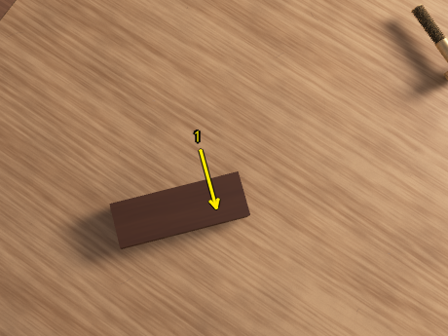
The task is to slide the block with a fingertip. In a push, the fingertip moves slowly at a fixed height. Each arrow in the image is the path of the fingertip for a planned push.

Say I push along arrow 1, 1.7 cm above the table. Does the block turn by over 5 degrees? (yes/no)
yes
